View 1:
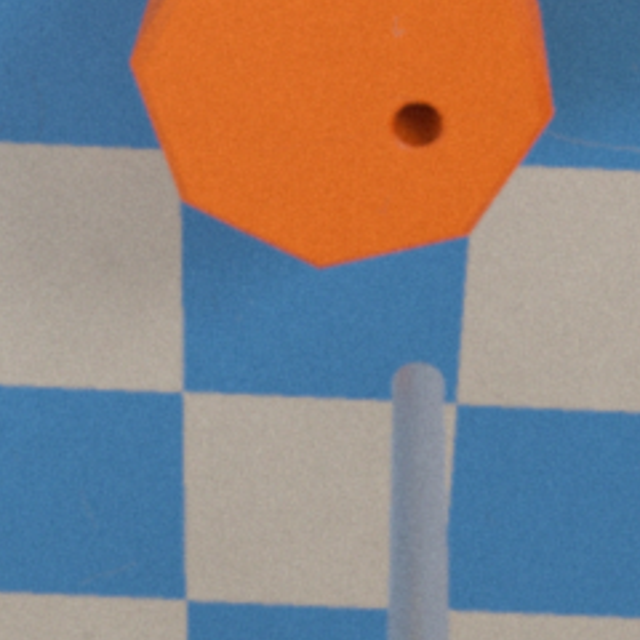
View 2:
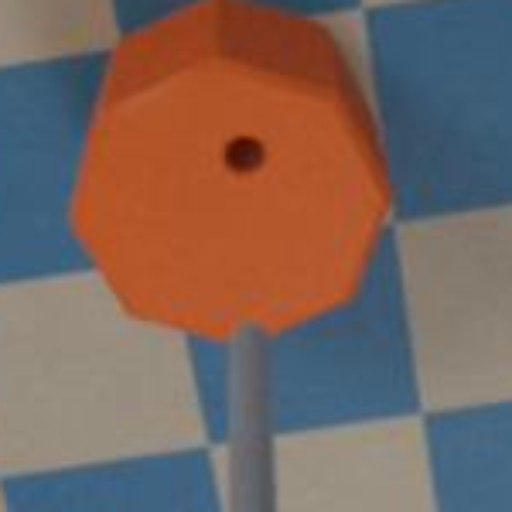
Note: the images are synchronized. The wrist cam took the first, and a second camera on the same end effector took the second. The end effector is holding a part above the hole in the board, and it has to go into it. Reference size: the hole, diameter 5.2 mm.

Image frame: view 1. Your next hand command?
It's lined up and straight, so slide it straight in.
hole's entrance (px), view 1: (417, 126)
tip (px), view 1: (418, 383)
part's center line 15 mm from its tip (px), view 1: (418, 500)
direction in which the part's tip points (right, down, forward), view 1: [0.01, -0.51, 0.86]
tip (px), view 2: (249, 340)
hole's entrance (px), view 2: (245, 156)
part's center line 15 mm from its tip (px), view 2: (250, 426)
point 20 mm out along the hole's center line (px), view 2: (246, 226)
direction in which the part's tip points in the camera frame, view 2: [-0.03, -0.40, 0.92]
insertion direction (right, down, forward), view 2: [-0.03, -0.40, 0.92]
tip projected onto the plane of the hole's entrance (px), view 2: (245, 156)
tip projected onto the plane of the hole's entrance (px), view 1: (417, 126)
